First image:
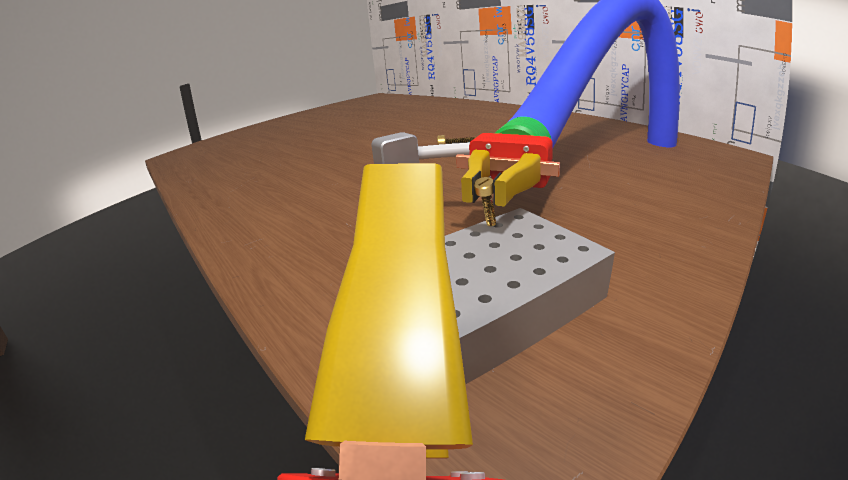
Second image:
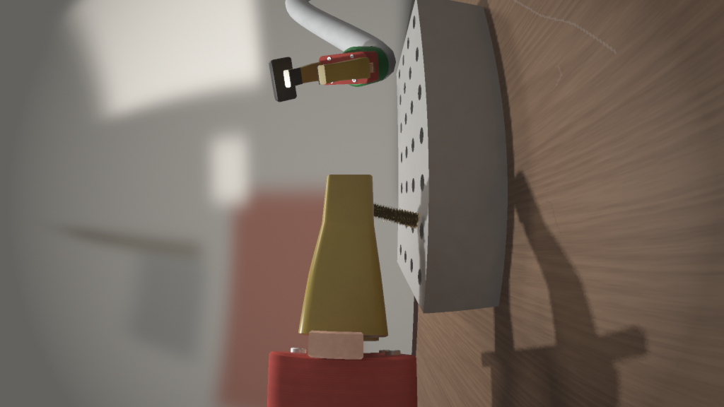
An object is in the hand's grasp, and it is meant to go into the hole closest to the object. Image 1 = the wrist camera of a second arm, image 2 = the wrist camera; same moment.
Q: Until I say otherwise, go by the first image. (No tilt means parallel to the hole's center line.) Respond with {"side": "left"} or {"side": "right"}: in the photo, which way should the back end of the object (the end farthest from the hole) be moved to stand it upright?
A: {"side": "right"}

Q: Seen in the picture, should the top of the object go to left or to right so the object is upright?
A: right

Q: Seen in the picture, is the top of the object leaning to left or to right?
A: left

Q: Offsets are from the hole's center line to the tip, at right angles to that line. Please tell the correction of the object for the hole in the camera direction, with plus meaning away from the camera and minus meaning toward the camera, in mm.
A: +2 mm

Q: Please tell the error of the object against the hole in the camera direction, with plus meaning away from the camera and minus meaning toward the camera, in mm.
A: -2 mm

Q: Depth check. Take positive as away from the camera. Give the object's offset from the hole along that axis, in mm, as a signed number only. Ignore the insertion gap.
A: -2

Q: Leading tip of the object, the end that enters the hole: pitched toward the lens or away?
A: Away

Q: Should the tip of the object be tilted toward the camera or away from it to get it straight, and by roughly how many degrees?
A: Toward the camera, 12°

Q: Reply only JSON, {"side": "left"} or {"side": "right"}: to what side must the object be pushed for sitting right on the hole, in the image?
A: {"side": "right"}
